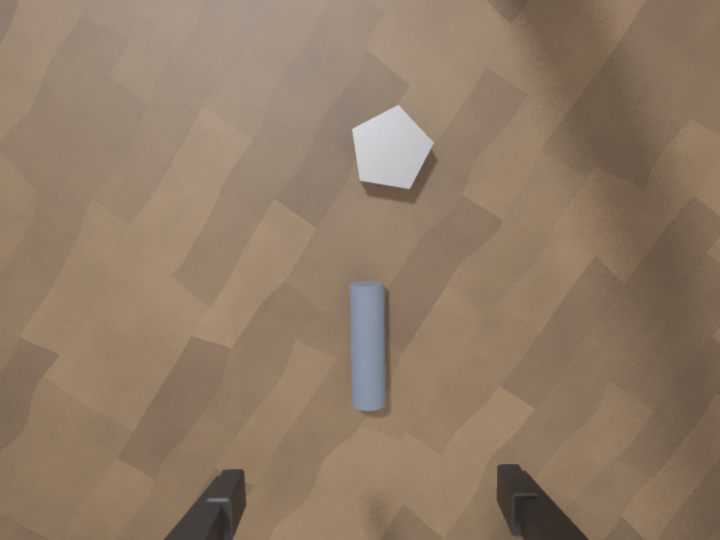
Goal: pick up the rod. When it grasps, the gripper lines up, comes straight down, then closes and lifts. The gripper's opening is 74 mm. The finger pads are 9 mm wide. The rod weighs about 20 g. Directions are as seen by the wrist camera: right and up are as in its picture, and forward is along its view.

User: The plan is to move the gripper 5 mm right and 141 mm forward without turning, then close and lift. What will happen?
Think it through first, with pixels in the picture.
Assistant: Open fingertips: [312, 377] and [436, 375]
Their height above the table: 7 mm
Way in: clear.
The fingers overlap it by 13 mm from their tips.
Width at the pads: 19 mm
Once gripped, the pads press on it head-on.
Weight: about 20 g
Center of mass: [367, 344], 21 mm horizontally from the middle of where it's gripped
The pads can hold that.
Answer: It's held firmly, and lifts cleanly.
